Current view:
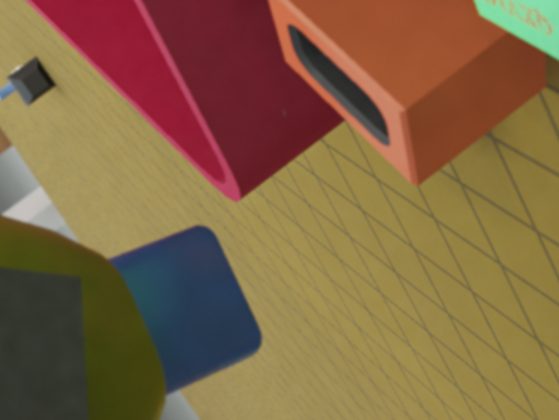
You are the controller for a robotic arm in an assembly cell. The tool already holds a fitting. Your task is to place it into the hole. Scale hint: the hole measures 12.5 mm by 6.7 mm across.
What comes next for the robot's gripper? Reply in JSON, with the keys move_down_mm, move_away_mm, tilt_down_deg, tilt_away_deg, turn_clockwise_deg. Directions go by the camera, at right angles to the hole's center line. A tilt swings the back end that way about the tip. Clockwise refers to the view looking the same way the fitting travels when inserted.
{"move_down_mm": -8.2, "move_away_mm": -2.4, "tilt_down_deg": 13, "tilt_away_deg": 26, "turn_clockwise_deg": -27}
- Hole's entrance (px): (337, 84)
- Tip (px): (222, 291)
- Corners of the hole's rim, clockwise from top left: (288, 21), (380, 108), (388, 148), (299, 62)
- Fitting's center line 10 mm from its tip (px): (128, 330)
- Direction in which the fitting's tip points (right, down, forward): [0.83, -0.24, 0.50]
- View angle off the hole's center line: 75°
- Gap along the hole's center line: 1.9 cm
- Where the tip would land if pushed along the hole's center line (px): (390, 162)
